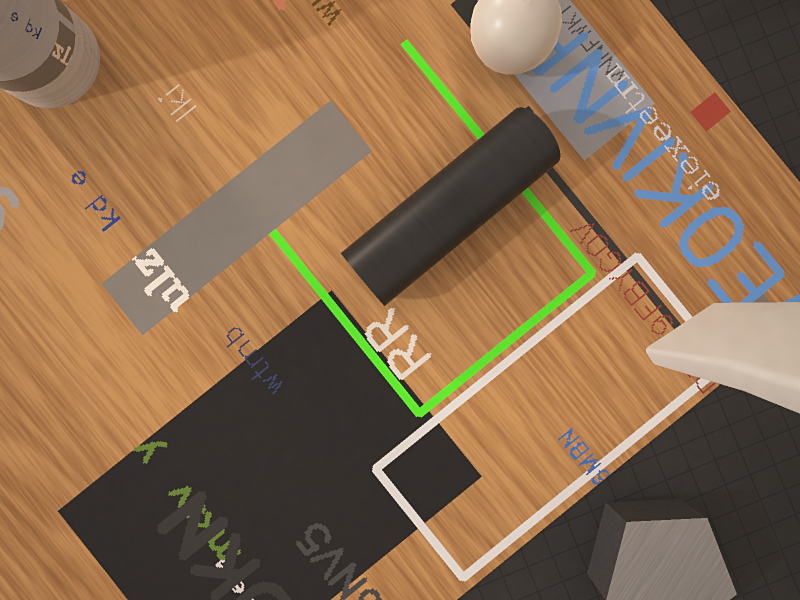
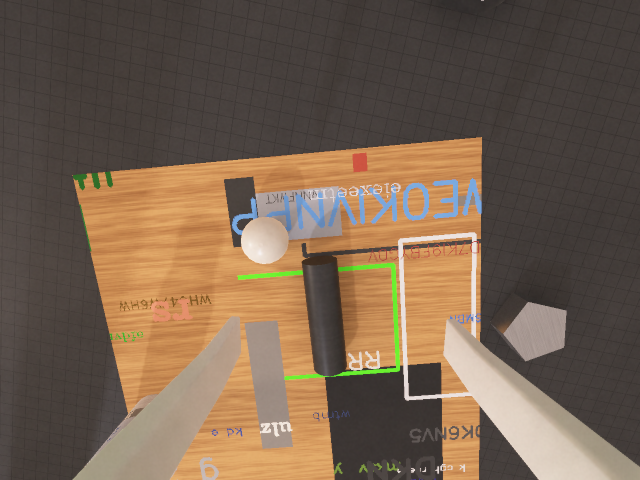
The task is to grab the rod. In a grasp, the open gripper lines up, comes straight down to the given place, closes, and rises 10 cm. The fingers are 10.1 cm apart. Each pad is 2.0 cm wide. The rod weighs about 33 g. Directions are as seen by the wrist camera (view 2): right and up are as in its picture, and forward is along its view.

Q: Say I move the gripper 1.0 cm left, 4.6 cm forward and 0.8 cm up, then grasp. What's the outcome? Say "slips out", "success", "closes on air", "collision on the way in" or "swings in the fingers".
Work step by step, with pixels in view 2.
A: Open fingertips: (242, 301) and (400, 303)
Their height above the table: 2.9 cm
Way in: clear.
Between the pads: nothing. They close 0.4 cm short of it.
Answer: closes on air

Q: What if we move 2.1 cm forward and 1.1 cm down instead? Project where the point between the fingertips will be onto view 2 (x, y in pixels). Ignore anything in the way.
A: (339, 344)

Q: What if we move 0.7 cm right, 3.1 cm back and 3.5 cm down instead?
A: (366, 447)

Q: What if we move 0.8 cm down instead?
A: (342, 351)

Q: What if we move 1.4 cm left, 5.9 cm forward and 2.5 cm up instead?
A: (315, 273)
